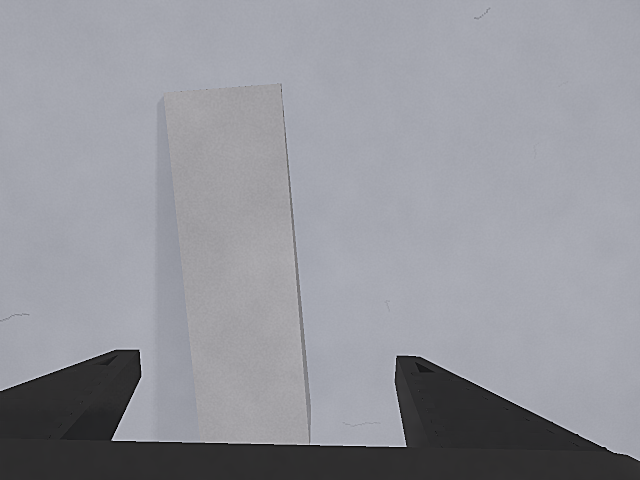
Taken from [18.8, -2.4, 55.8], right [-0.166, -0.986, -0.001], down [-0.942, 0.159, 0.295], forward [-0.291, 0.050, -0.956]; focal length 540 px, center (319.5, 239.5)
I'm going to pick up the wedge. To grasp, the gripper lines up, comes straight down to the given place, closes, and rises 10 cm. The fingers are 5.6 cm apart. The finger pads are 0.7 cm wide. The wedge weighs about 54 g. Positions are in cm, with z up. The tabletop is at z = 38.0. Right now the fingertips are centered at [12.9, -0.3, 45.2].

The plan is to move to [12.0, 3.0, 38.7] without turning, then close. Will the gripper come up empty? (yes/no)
yes
